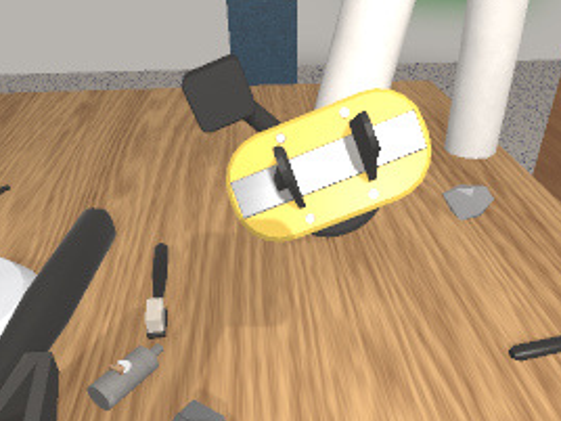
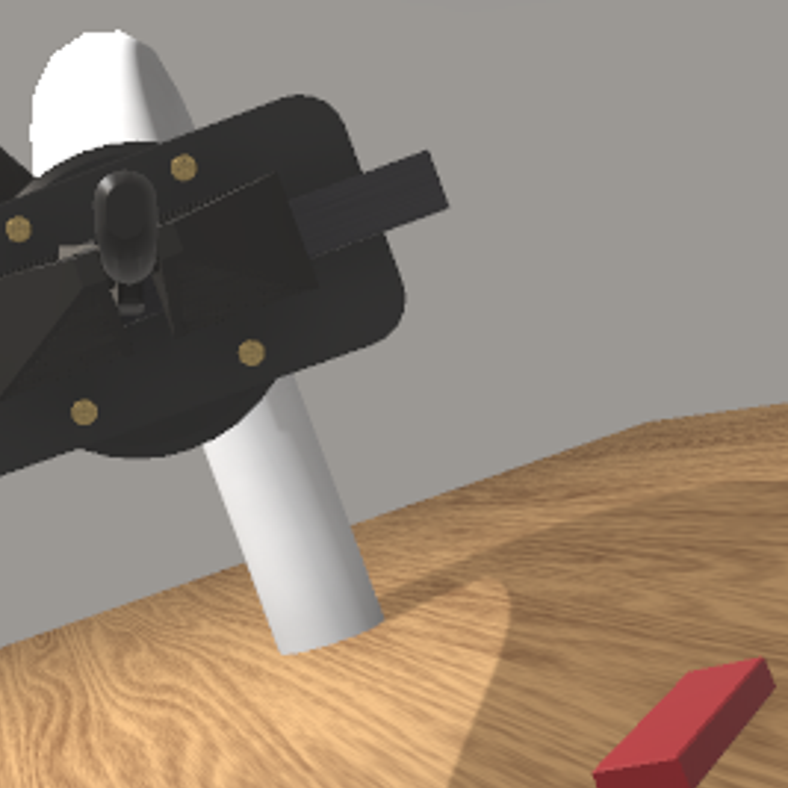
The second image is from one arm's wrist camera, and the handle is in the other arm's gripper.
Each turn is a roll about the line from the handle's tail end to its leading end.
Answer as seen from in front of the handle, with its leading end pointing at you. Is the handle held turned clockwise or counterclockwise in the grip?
Clockwise
